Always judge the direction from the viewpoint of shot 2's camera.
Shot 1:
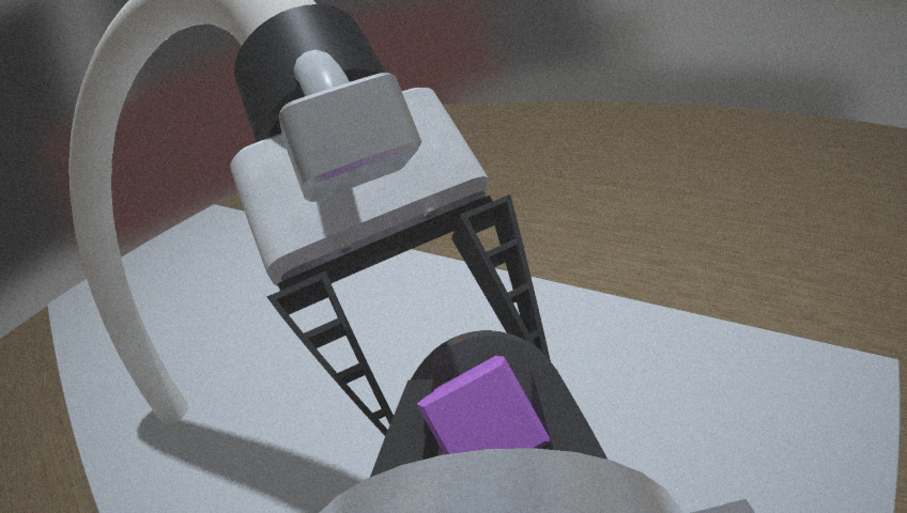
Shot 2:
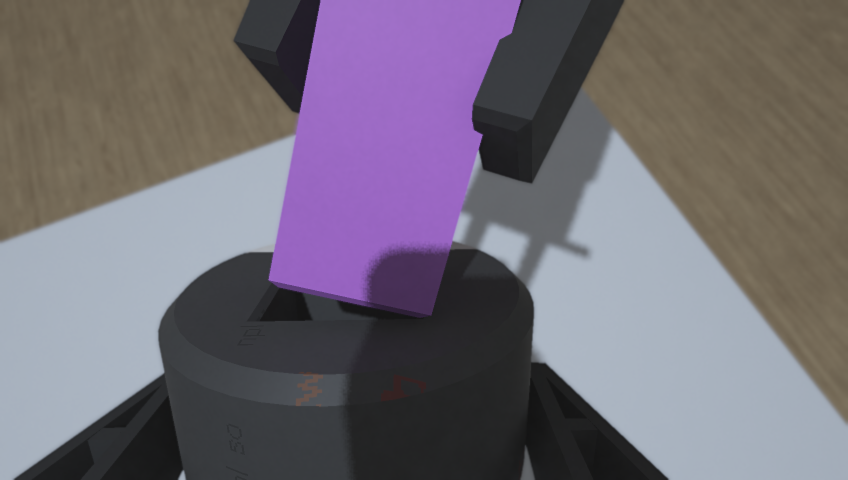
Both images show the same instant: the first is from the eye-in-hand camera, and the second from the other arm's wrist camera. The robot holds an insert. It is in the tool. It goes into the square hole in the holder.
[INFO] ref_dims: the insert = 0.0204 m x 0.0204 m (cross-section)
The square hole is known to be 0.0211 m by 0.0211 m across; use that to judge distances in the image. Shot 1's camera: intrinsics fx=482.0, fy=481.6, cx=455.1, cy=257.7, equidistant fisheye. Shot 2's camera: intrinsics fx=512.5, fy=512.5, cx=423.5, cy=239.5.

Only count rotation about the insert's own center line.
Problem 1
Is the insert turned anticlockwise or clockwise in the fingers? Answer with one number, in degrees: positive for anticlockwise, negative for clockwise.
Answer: 24
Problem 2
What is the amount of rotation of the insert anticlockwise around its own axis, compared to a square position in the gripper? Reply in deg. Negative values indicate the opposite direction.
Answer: 24
